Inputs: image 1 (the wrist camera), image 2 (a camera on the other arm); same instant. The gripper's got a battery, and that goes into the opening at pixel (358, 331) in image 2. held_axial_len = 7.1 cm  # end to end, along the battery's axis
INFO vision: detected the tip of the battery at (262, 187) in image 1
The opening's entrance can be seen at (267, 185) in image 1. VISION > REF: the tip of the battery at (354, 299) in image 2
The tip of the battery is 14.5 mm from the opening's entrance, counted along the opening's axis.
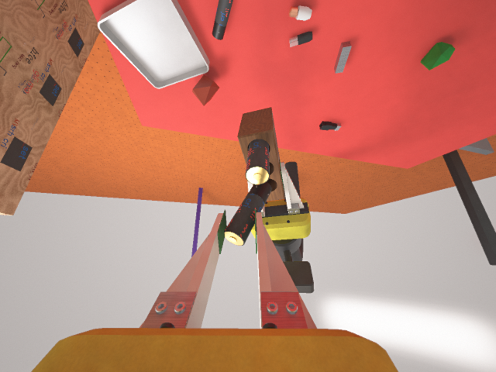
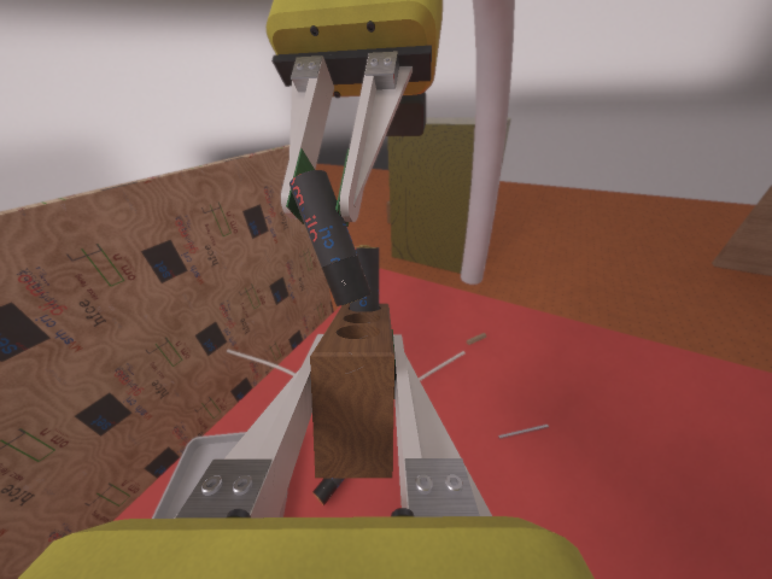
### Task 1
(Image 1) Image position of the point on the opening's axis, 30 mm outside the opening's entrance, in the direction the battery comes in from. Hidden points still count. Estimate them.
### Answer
(267, 204)
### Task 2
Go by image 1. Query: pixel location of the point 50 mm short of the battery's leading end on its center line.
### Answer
(243, 221)
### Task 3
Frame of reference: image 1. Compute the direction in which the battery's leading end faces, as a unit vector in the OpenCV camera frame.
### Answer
[0.42, -0.64, 0.65]
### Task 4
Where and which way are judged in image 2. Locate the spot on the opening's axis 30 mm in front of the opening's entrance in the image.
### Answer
(357, 275)
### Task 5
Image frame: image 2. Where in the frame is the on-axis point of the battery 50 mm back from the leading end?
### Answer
(321, 214)
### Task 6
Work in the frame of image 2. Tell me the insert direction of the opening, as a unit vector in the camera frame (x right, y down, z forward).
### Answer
[-0.01, 0.99, 0.17]
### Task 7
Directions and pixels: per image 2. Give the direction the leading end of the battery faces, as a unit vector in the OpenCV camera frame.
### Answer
[0.34, 0.93, 0.10]
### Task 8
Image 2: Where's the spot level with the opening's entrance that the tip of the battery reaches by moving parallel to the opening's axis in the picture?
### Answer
(354, 324)
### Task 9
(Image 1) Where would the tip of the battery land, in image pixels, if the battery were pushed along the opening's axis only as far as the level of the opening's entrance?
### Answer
(263, 178)
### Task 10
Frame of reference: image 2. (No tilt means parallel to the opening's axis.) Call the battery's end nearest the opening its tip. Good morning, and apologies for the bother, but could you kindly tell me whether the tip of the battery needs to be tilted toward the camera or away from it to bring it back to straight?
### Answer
Away
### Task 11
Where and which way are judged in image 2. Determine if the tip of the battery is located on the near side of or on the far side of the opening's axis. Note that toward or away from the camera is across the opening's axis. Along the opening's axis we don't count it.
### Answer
Far side
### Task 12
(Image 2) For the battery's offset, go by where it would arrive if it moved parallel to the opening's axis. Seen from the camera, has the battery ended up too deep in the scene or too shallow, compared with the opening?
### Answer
Too deep
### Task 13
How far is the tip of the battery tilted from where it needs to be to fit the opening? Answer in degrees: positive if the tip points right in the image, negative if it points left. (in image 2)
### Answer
+20.0°
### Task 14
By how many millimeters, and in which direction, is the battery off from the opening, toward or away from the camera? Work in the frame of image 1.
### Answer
11.5 mm toward the camera
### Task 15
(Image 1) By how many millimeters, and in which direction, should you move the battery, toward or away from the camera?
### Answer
11.5 mm away from the camera
